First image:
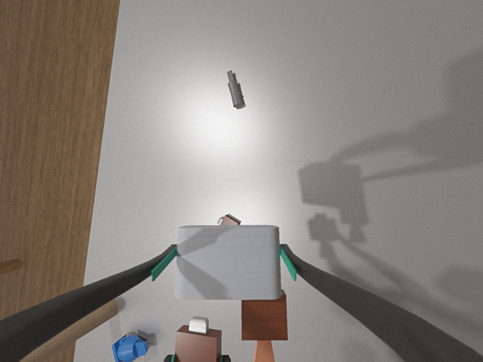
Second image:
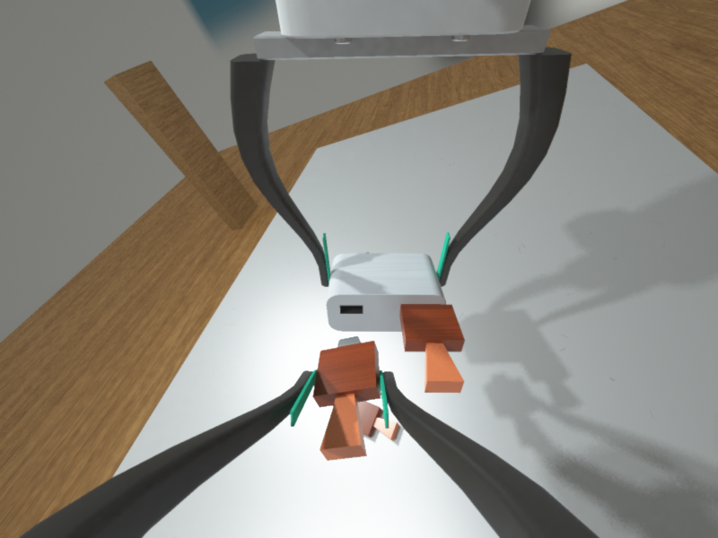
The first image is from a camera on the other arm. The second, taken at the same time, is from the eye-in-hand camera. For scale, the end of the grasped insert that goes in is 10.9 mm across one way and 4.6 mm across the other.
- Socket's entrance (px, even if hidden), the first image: (199, 292)
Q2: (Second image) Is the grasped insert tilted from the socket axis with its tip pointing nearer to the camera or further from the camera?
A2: Further
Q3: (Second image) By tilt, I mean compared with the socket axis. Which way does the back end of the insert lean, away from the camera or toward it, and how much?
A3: Toward the camera, 3 degrees.
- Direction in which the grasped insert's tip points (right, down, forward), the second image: [0.02, -0.55, 0.84]
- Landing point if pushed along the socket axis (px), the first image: (200, 289)
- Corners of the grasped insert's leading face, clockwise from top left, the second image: (340, 339), (357, 335), (359, 340), (342, 344)
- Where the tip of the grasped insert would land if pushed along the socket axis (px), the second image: (351, 315)
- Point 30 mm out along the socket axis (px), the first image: (197, 347)
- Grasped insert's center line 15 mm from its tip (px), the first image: (198, 345)
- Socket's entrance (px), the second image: (351, 309)
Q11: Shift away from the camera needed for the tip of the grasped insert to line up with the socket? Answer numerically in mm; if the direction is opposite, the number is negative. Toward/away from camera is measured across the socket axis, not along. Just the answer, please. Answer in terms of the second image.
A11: -5
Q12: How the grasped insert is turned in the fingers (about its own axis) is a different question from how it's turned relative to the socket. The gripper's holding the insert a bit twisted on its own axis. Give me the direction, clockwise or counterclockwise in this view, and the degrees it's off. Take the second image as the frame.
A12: Counterclockwise, 15°
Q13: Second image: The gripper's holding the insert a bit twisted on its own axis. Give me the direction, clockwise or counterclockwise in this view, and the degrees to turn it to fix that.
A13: Clockwise, 15°
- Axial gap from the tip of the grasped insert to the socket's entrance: 17 mm
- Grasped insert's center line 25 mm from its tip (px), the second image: (347, 384)
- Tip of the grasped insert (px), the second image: (349, 340)
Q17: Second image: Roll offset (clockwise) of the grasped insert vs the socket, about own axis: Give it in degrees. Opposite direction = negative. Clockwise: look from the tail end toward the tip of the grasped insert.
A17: -15
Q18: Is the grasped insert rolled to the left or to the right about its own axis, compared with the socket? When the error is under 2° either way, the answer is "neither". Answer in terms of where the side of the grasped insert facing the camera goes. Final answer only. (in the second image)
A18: Left
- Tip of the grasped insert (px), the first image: (199, 318)
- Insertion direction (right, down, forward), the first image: [0.00, -0.99, 0.17]
